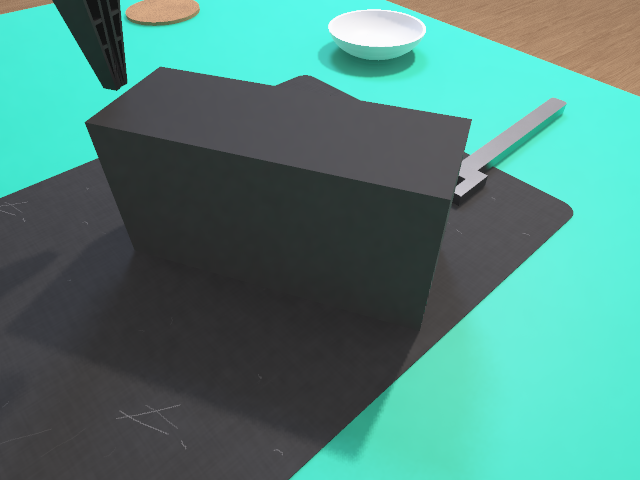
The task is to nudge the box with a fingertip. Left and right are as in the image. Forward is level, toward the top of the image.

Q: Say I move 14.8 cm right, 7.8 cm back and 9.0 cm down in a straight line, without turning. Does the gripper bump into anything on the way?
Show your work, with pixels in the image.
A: Path of the gripper's tip: (115, 85) to (373, 290)
Height above the table: 8.7 cm to -0.3 cm
After 1.2 cm, a finger hits the box at (131, 87).
Answer: Yes.
